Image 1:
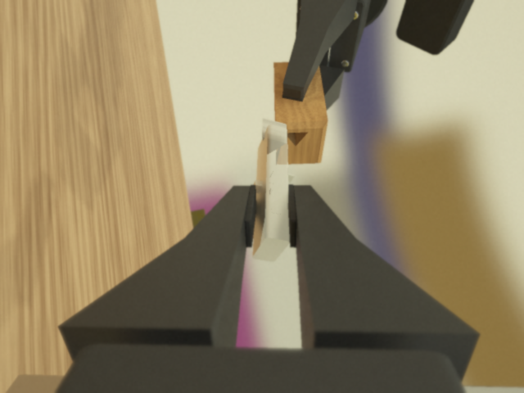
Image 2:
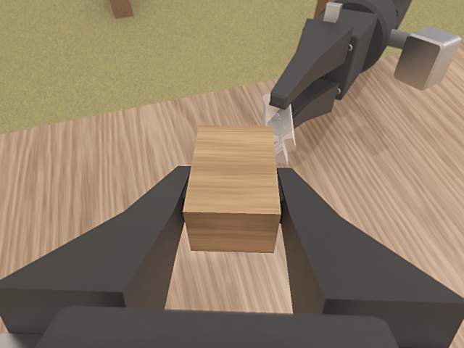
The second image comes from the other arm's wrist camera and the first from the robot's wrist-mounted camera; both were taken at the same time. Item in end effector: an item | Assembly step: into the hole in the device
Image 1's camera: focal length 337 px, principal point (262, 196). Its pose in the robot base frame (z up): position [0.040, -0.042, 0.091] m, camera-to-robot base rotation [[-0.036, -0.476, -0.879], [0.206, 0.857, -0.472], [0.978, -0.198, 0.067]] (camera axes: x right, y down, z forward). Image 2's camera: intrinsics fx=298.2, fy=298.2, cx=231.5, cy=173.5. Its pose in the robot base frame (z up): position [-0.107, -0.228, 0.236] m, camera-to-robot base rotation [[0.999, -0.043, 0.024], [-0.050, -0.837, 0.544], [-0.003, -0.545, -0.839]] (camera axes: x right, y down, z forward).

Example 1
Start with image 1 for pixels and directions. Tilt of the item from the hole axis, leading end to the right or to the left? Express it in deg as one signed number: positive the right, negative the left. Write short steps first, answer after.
Leading end at (272, 125)
50 mm back along its center line: (270, 220)
If it were straight, that would be at (275, 224)
The difference has a component of 4.4 px to the left
At about 2.74 px/mm, that's 4.4 / 2.74 = 1.6 mm
Its rear end leans asin(1.6 / 50) = 2° that way, so its leading end points to the right
So: 2
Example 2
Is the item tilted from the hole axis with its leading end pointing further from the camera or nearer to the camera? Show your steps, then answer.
Leading end at (272, 125)
50 mm back along its center line: (270, 220)
If it were straight, that would be at (275, 224)
The difference has a component of 3.2 px nearer to the camera
At about 1.33 px/mm, that's 3.2 / 1.33 = 2.4 mm
Its rear end leans asin(2.4 / 50) = 3° that way, so its leading end points further from the camera
So: Further
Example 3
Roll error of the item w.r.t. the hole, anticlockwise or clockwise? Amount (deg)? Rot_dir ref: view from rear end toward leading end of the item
20 degrees clockwise
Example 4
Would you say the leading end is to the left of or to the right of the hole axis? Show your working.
Leading end at (272, 125), hole at (296, 137)
Gap along the axis ≈ 6.2 mm
Pushed straight in, it lands at (271, 116)
Its miss has a component of 22.8 px to the left
Scale that way ≈ 2.1 px/mm
Offset = 22.8 / 2.1 = 10.9 mm
So: Left
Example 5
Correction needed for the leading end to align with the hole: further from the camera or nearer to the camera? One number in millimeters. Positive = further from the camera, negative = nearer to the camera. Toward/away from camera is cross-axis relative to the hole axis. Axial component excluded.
15.3
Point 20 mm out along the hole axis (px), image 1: (298, 169)
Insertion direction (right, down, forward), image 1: [-0.01, -0.84, 0.55]
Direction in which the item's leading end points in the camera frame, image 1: [0.03, -0.81, 0.58]
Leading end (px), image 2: (279, 158)
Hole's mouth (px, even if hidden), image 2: (252, 148)
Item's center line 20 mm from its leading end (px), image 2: (278, 135)
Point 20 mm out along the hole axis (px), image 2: (251, 123)
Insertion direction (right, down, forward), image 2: [-0.04, 0.72, -0.70]
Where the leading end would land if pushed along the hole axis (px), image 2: (280, 166)
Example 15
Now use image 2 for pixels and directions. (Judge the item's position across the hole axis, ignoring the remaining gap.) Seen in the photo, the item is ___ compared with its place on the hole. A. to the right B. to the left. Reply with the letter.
A
